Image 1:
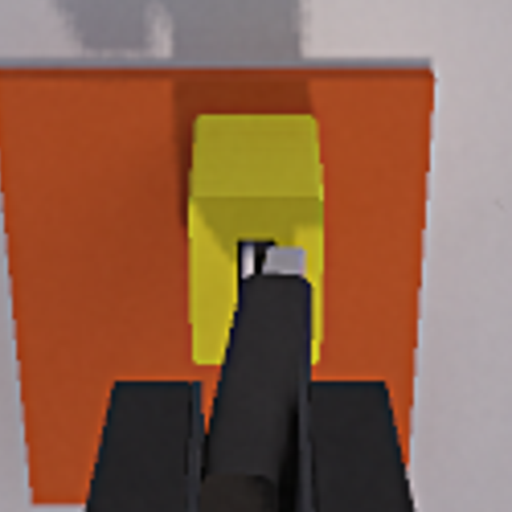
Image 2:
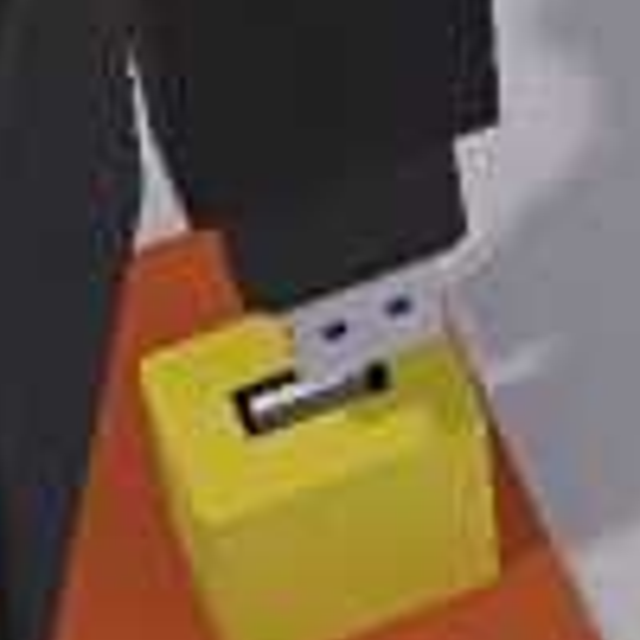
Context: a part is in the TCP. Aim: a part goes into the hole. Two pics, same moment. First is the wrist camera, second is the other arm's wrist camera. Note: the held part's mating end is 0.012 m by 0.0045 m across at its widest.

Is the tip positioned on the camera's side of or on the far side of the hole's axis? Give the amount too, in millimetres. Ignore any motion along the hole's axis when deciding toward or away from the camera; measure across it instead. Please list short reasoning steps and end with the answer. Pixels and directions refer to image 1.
Image 1: tip at (285, 290), hole at (256, 283)
Image 2: tip at (366, 342), hole at (310, 389)
Let g be the gap along the axis, d the offset away from image 1's camera, and s the offset to the right in image 1
s ≈ 3.7 mm
In image 1 it looks 0.9 mm out along the axis: 0.47 g + 0.88 d - 0.02 s = 0.9
In image 2 it looks 2.9 mm out along the axis: 0.52 g - 0.2 d - 0.83 s = 2.9
Solving: g = 9.9 mm, d = -4.2 mm
=> camera's side, 4.2 mm
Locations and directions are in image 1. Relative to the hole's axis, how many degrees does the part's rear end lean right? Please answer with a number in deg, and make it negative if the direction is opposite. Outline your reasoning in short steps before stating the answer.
Tip at (285, 290)
30 mm back along its center line: (260, 428)
If it were straight, that would be at (291, 426)
The difference has a component of 30.9 px left
At about 9.51 px/mm, that's 30.9 / 9.51 = 3.2 mm
Its rear end leans asin(3.2 / 30) = 6° that way, so its tip points right
=> -6
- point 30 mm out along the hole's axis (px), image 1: (257, 409)
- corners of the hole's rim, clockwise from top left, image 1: (236, 239), (276, 239), (275, 326), (236, 326)
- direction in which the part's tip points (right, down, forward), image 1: [0.11, -0.56, 0.82]
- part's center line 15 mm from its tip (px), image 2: (342, 223)
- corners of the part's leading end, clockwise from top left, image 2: (285, 348), (427, 294), (447, 335), (304, 390)
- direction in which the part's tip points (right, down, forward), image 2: [0.05, 0.69, 0.72]
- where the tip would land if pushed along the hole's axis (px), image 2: (375, 405)
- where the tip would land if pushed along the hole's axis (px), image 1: (284, 253)
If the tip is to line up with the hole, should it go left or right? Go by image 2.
left
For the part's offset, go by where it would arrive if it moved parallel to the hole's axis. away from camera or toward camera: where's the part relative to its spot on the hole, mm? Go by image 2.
toward camera, 2.5 mm
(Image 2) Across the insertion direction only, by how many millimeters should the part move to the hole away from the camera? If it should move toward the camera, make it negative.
+2.5 mm
